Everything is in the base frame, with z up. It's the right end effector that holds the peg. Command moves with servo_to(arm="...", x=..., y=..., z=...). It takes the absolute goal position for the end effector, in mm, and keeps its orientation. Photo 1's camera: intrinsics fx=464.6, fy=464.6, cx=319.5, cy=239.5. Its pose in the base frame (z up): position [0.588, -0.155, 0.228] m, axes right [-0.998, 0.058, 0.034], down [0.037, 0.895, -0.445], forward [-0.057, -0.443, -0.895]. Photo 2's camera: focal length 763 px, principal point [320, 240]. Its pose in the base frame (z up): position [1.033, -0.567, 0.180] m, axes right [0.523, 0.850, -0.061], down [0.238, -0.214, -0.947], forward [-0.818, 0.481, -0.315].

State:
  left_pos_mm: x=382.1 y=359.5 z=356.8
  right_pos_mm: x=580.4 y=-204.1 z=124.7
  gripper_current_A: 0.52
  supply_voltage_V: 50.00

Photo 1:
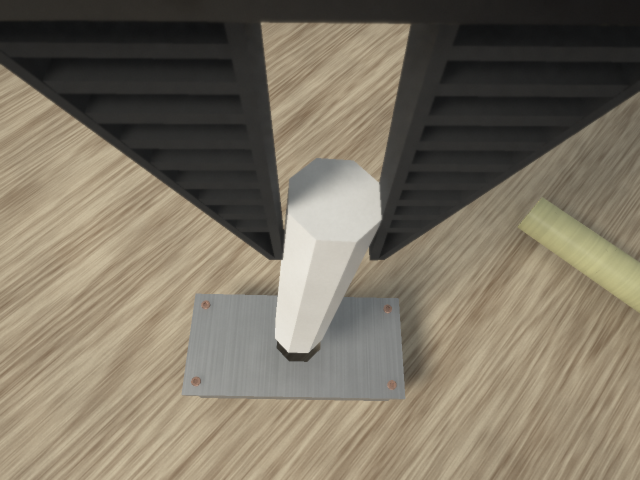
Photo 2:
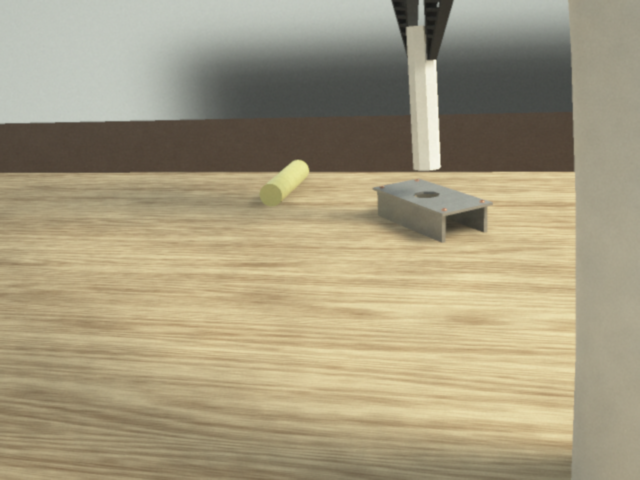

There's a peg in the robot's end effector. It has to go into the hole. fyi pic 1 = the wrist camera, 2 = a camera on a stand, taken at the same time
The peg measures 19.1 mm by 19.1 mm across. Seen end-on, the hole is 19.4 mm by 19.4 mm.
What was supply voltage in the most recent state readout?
50.00 V

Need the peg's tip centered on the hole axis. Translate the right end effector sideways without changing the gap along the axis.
servo_to(arm="right", x=580.5, y=-205.0, z=124.7)
